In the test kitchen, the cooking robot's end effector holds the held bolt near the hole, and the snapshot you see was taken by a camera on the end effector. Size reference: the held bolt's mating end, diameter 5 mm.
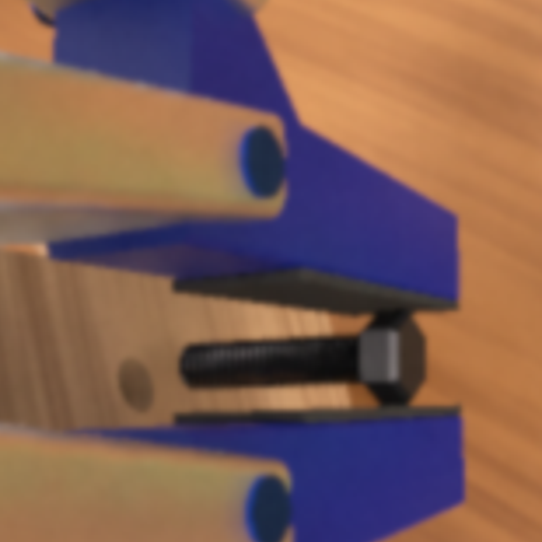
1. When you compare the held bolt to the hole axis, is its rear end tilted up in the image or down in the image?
Down
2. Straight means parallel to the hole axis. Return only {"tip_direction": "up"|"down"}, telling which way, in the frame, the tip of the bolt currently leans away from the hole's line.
{"tip_direction": "up"}
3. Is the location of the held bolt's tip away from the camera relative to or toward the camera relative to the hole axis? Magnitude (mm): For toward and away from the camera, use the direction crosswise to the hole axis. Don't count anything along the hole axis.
Away, 1 mm
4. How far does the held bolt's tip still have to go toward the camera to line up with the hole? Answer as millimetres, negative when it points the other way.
1
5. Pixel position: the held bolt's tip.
[191, 366]
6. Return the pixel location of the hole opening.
[136, 384]
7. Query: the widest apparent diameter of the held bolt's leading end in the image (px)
47 px
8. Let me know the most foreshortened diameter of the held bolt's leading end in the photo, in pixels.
27 px
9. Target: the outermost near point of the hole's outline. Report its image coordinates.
[120, 390]
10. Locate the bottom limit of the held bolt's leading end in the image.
[194, 389]
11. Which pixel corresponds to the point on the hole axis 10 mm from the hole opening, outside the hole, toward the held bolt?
[212, 357]
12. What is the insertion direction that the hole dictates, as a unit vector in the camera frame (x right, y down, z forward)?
[-0.89, 0.26, 0.37]
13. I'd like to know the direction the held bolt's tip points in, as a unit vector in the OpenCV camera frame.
[-0.91, 0.02, 0.40]
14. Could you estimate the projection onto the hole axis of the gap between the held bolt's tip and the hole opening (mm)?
7 mm
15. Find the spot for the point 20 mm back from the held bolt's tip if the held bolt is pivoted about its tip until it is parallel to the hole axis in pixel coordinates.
[362, 307]
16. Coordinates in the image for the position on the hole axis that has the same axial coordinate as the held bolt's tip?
[187, 366]
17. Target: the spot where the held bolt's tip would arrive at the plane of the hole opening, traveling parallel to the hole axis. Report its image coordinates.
[139, 384]
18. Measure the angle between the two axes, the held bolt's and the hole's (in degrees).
14 deg
